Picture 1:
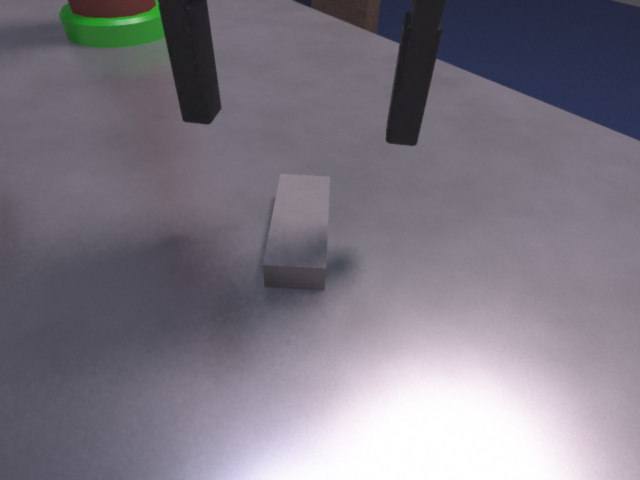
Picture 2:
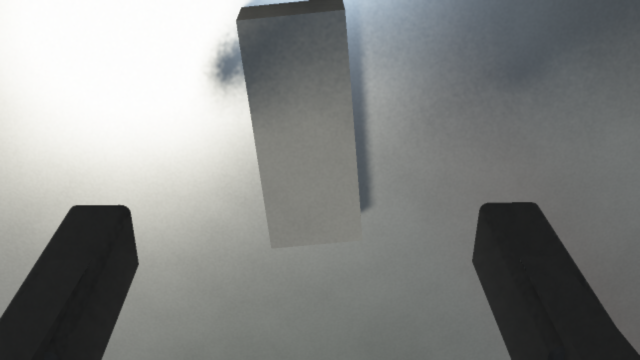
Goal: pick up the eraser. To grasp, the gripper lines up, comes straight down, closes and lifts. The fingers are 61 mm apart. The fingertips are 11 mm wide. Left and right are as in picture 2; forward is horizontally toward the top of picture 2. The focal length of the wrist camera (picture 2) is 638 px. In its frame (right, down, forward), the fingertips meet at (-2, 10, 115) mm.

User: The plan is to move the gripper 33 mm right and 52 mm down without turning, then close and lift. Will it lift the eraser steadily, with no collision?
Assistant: No.

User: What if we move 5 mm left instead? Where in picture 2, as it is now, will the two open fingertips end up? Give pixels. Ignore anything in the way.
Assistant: (109, 237) and (449, 234)

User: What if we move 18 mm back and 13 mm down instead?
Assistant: (161, 274) and (451, 271)

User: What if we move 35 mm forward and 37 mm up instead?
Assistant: (1, 143) and (599, 141)
